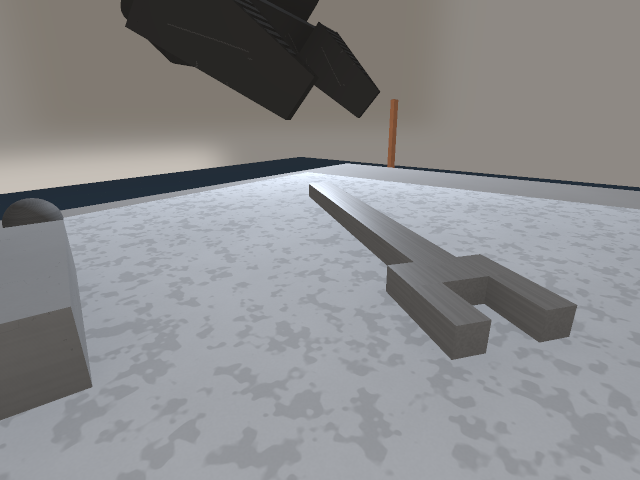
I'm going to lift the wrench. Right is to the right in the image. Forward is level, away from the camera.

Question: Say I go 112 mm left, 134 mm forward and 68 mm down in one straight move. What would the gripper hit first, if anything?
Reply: Nothing
